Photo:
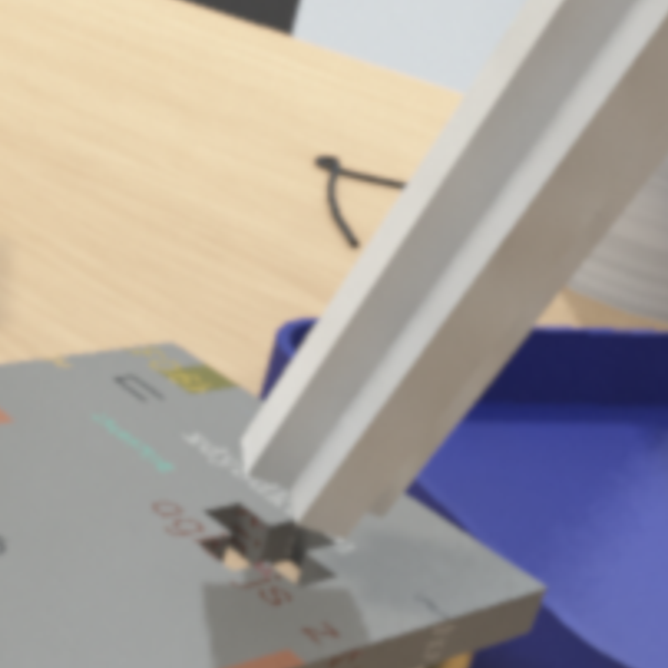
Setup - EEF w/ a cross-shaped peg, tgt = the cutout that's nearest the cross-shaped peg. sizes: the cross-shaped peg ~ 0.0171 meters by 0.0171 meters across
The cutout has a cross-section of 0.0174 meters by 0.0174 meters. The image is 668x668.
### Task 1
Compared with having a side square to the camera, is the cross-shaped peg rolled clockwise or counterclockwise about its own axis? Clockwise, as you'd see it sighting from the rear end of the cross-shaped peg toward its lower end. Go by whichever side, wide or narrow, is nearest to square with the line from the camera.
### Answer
counterclockwise
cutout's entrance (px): (268, 542)
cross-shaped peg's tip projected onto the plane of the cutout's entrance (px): (287, 557)

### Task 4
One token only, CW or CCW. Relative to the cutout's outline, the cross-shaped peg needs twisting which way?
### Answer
CCW

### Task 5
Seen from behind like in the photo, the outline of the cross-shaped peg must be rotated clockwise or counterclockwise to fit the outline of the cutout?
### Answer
counterclockwise
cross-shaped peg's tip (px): (311, 478)

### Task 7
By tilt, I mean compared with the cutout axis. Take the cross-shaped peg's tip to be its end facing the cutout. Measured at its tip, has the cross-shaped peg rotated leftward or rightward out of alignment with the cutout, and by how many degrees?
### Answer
Leftward, 15°

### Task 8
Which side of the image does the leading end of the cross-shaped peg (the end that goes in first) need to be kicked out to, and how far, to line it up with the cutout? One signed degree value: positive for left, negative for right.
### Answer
-15°
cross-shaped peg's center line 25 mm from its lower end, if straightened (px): (373, 274)

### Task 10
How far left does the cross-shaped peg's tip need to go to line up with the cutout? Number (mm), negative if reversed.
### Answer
2.6

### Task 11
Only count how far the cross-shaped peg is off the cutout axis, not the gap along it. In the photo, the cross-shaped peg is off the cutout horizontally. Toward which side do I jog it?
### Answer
The left side

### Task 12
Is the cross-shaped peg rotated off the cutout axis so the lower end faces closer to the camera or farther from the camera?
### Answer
farther

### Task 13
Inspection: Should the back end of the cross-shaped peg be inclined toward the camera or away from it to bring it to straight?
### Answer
The back end should be inclined 10° away from the camera.
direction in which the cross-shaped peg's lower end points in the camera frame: [-0.33, 0.70, 0.64]
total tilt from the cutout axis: 18 degrees
